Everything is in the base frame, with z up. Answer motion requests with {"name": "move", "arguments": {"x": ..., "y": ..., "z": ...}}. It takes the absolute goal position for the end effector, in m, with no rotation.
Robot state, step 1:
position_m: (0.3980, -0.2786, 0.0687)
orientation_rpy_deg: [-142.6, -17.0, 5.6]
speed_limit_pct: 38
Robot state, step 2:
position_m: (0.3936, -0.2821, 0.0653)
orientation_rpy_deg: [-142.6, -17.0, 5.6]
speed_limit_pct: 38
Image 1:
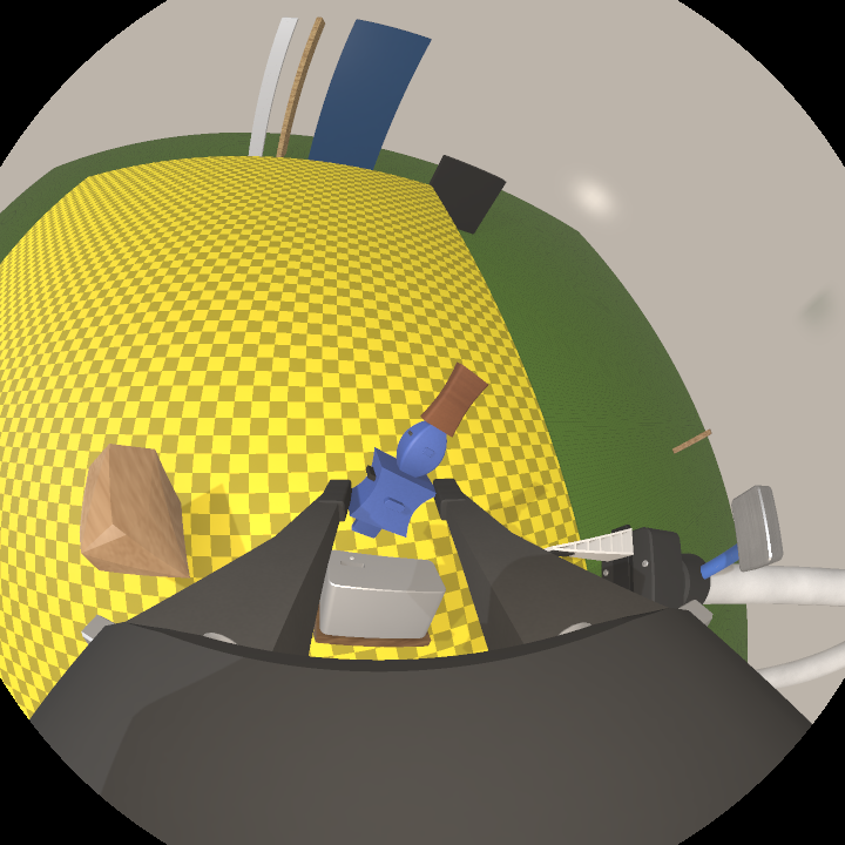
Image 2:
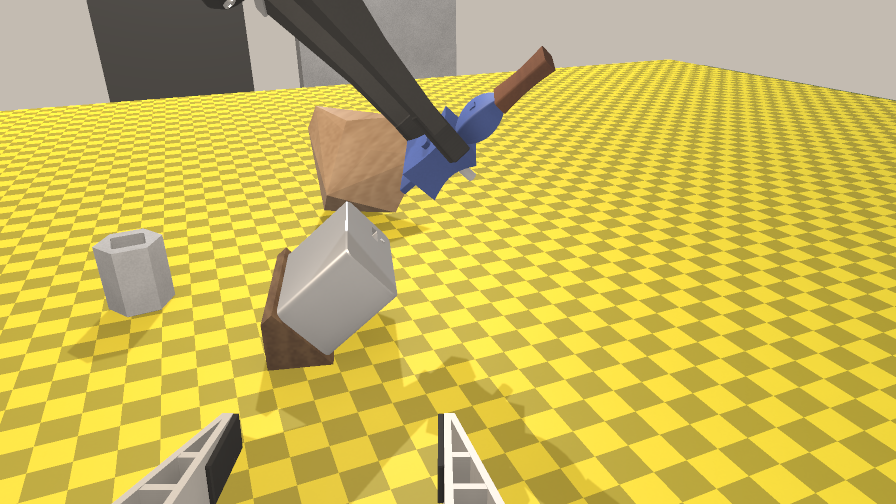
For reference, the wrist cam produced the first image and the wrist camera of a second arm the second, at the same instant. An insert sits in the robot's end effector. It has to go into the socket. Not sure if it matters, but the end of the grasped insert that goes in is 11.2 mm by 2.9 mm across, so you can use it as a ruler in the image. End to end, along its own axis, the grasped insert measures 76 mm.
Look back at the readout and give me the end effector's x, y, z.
(0.3936, -0.2821, 0.0653)

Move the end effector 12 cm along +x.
{"name": "move", "arguments": {"x": 0.5136, "y": -0.2821, "z": 0.0653}}
